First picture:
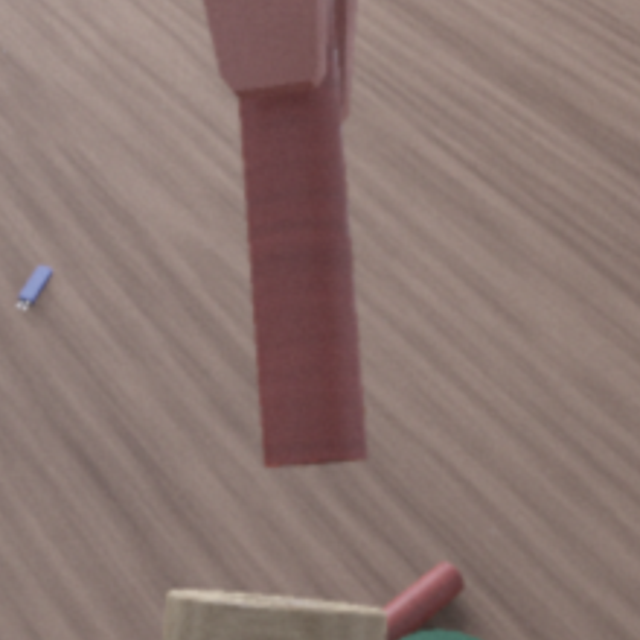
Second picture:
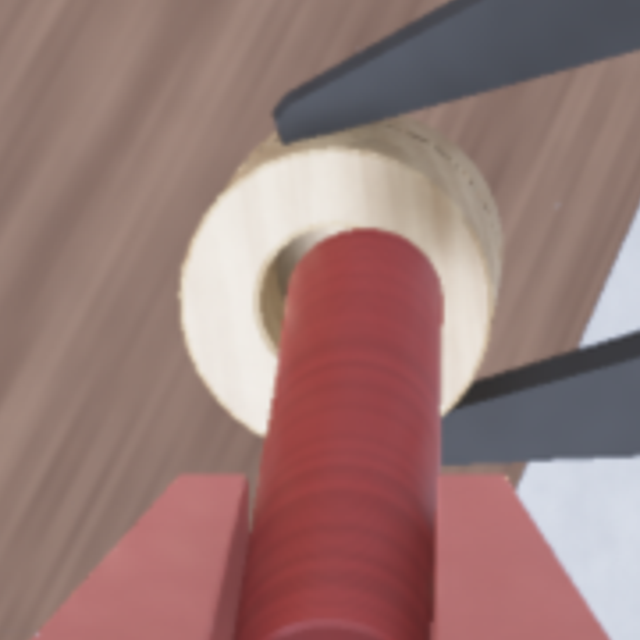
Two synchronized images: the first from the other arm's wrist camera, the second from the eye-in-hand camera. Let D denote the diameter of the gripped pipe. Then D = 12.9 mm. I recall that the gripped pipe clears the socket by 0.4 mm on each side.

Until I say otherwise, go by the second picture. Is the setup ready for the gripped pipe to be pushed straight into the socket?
No. Swing the gripped pipe's tail end 3° to the left and 9° toward the top of the picture, pivoting on its tip. Move the gripped pipe 4.2 mm to the left and 4.2 mm toward the bottom of the picture. Then guide it straight in.
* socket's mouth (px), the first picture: (277, 600)
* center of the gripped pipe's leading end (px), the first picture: (316, 462)
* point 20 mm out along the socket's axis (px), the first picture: (291, 441)
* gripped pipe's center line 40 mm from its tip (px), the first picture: (292, 143)
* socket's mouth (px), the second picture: (335, 303)
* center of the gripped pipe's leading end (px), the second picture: (365, 300)
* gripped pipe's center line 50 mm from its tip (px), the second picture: (340, 583)
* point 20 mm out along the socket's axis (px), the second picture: (311, 359)
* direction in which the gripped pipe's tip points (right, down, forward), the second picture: [-0.02, -0.26, 0.97]
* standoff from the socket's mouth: 17.3 mm
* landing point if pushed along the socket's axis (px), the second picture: (383, 256)
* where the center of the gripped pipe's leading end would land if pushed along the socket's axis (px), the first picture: (303, 604)
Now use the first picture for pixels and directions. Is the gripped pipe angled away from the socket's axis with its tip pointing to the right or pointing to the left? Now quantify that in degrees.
right, 9°
